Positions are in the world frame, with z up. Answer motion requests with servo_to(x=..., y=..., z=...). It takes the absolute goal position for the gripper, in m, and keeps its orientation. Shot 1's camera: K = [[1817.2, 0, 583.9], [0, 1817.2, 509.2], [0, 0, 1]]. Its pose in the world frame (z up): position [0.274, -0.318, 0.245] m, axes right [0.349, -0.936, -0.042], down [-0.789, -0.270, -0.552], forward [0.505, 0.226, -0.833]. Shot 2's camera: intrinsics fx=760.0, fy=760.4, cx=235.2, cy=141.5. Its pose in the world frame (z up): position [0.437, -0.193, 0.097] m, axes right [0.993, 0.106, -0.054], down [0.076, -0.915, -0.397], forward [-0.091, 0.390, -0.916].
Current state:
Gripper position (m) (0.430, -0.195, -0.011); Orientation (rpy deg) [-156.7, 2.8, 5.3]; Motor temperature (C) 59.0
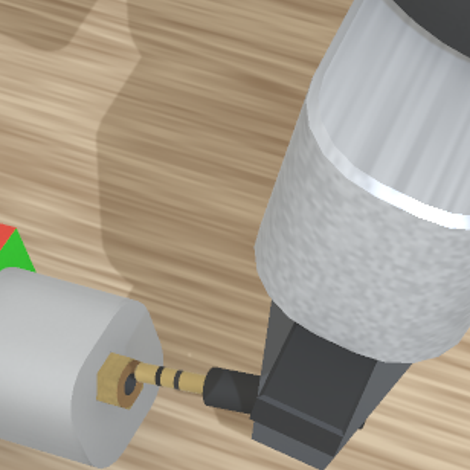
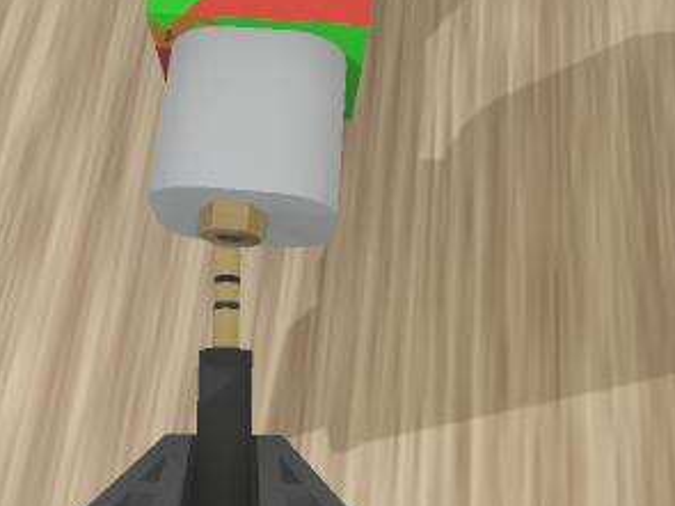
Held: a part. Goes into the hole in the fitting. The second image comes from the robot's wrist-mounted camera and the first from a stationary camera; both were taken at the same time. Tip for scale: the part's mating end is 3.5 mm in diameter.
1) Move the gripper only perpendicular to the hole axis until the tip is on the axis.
servo_to(x=0.430, y=-0.195, z=-0.016)

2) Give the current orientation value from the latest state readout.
[-156.7, 2.8, 5.3]

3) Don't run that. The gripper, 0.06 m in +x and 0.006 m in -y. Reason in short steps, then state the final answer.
Now at (0.430, -0.195, -0.011)
Move by (0.060, -0.006, 0.000)
x: 0.430 + 0.060 = 0.490
y: -0.195 - 0.006 = -0.201
z: -0.011 + 0.000 = -0.011
So: servo_to(x=0.490, y=-0.201, z=-0.011)
